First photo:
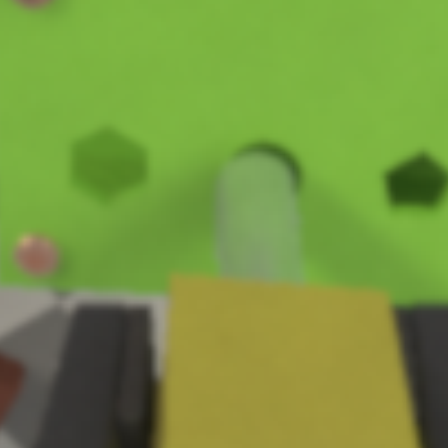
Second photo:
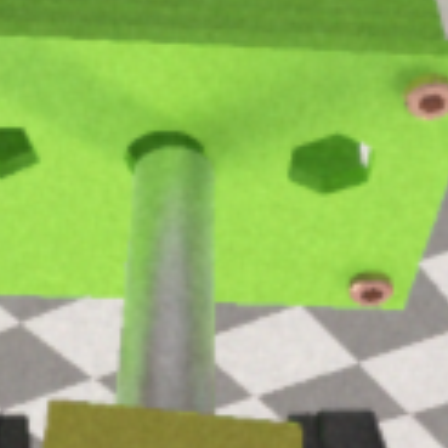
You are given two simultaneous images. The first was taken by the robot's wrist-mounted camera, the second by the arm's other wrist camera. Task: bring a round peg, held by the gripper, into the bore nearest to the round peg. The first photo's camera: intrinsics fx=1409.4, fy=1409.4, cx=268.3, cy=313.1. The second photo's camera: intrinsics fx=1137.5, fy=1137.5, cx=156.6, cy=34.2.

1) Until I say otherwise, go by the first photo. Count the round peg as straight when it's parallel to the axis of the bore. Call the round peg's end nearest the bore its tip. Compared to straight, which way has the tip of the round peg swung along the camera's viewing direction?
Toward the camera

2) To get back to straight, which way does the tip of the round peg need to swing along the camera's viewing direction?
Away from the camera

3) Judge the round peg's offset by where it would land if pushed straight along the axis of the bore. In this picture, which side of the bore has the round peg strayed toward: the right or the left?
It has strayed toward the left.

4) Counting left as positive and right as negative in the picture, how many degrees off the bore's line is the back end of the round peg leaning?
-2°

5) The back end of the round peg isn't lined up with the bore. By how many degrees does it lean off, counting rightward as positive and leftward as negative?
+2°
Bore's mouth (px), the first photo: (263, 177)
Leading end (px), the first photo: (255, 187)
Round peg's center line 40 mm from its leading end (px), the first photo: (267, 388)
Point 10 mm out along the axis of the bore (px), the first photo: (263, 214)
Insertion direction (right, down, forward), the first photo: [0.00, -0.53, 0.85]
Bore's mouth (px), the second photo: (165, 158)
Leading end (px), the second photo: (174, 176)
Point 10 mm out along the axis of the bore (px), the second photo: (165, 227)
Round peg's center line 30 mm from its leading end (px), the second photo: (164, 409)
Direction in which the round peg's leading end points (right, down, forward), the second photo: [0.04, -0.63, 0.77]
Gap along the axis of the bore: 2.7 mm
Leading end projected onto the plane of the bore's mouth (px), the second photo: (174, 158)
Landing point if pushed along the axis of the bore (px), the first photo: (255, 177)
